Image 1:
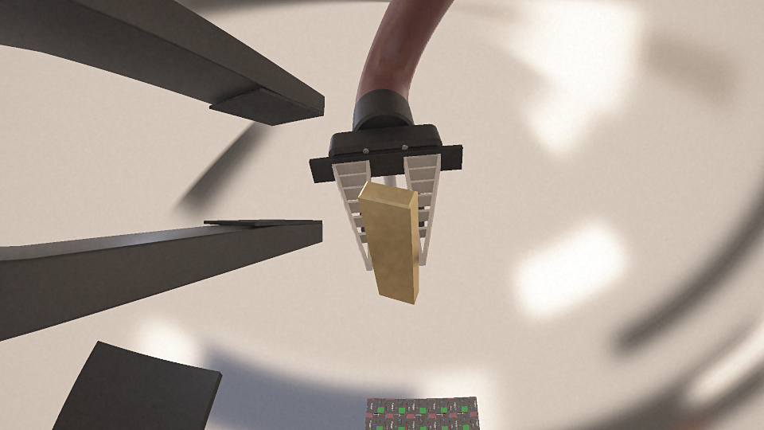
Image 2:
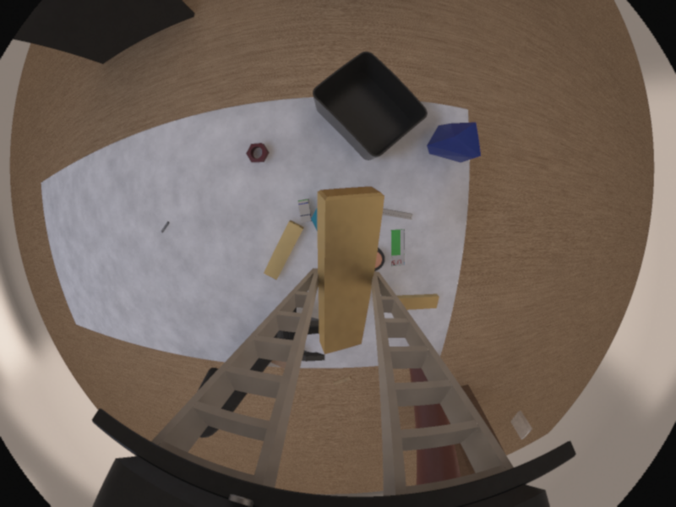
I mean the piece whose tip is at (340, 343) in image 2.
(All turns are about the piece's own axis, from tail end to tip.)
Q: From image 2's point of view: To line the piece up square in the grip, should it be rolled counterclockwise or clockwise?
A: Clockwise

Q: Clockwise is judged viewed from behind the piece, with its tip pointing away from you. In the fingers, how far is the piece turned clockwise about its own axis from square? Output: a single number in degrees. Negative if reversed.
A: -24
